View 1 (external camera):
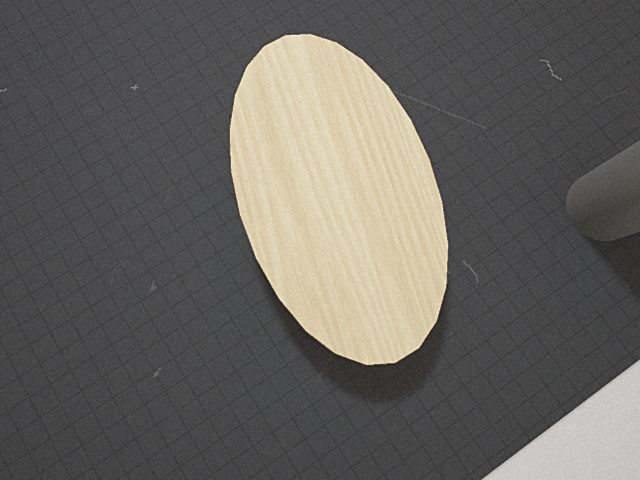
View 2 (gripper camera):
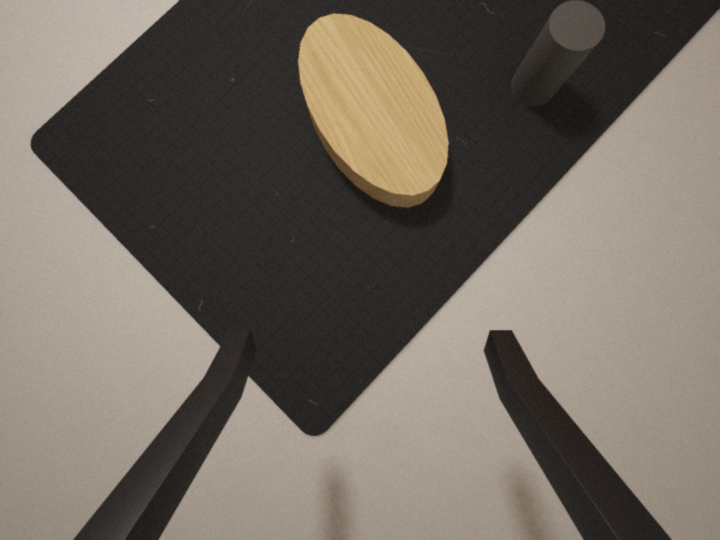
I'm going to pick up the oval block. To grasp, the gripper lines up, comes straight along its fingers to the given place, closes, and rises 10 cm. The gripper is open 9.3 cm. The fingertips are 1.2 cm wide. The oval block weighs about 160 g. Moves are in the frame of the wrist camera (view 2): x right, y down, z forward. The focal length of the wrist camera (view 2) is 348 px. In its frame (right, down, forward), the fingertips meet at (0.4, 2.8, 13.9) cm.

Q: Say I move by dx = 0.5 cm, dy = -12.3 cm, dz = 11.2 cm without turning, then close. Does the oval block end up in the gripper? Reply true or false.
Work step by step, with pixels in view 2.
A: Open fingertips: (307, 139) and (436, 138)
Their height above the table: 1.5 cm
Way in: a finger hits the oval block at (447, 157).
Answer: false
